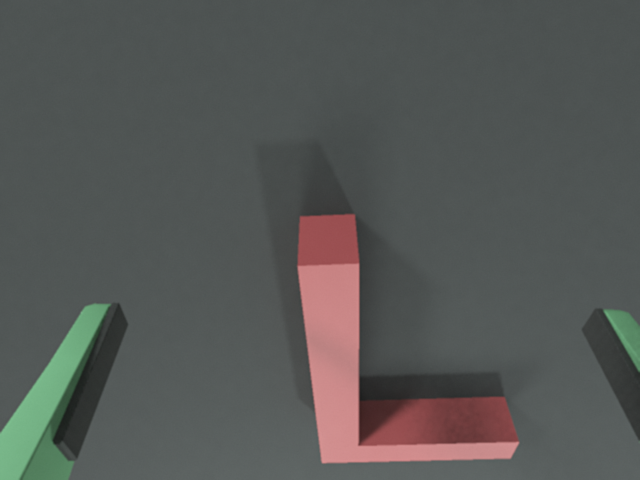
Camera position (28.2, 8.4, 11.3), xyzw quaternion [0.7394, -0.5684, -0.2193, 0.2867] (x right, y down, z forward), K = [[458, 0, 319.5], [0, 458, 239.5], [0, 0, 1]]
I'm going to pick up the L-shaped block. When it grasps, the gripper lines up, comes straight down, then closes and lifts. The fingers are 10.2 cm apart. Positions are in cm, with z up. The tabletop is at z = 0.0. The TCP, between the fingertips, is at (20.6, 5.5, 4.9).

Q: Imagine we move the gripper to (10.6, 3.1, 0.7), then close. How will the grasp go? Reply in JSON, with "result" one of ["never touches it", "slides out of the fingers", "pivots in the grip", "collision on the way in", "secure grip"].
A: {"result": "secure grip"}
